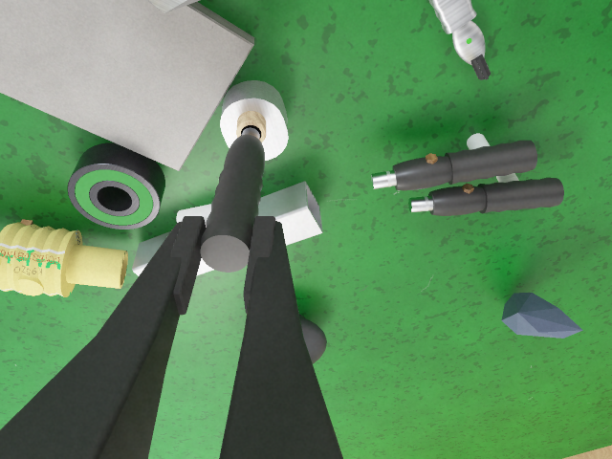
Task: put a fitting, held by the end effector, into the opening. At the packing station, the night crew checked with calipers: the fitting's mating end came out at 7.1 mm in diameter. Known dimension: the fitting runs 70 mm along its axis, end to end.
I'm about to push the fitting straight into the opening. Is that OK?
No. Swing the fitting's back end 4° to the right and 7° away from the viewer, pivoting on its leading end. Then push it straight in.
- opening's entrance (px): (251, 134)
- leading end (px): (250, 135)
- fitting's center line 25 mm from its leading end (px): (243, 168)
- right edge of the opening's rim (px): (261, 134)
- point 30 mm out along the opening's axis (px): (248, 183)
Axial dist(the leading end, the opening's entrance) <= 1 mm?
yes
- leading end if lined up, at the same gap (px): (251, 134)
